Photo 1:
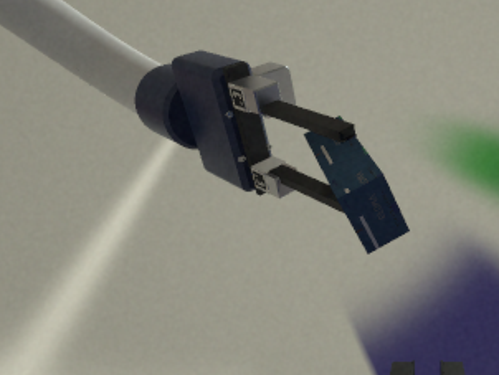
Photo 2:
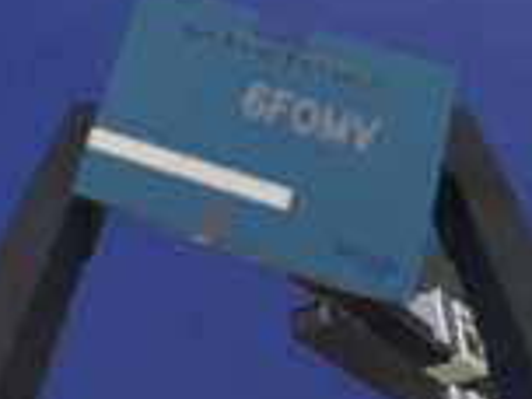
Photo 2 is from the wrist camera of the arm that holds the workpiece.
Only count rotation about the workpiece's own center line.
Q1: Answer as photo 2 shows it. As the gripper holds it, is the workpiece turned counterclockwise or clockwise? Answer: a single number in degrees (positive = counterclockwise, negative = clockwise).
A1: -16
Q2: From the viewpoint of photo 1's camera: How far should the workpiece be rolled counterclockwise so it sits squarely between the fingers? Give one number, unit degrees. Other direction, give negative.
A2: -16
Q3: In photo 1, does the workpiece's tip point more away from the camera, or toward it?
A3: Toward
